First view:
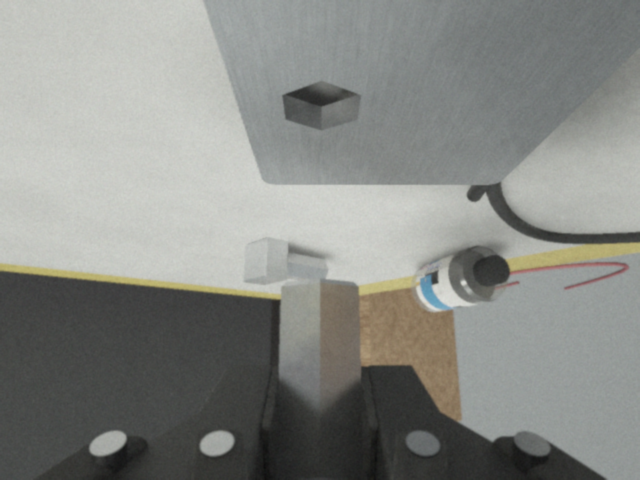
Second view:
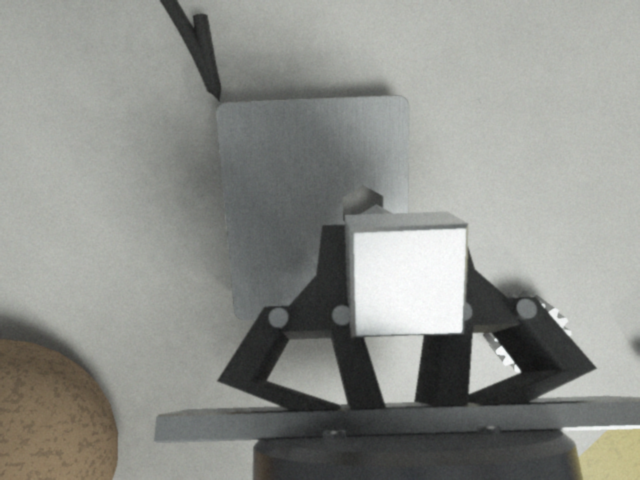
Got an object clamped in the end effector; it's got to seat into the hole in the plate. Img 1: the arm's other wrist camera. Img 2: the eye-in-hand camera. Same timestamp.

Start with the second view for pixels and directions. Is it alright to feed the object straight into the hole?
Yes. It's lined up and straight, so push it straight in.
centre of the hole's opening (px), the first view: (321, 108)
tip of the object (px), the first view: (320, 284)
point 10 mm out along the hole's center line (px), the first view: (321, 146)
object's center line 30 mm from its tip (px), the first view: (319, 442)
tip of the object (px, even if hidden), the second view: (376, 229)
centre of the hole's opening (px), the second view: (363, 208)
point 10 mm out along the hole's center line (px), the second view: (365, 212)
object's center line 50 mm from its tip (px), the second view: (404, 275)
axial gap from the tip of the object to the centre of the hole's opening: 42.1 mm
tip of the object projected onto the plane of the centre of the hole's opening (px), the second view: (364, 209)
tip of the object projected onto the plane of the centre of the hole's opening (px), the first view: (320, 106)
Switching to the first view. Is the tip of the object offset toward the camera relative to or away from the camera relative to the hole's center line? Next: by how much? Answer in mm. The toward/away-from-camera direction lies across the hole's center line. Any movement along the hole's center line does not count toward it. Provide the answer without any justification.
toward, 0.6 mm
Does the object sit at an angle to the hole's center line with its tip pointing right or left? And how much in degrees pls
0°
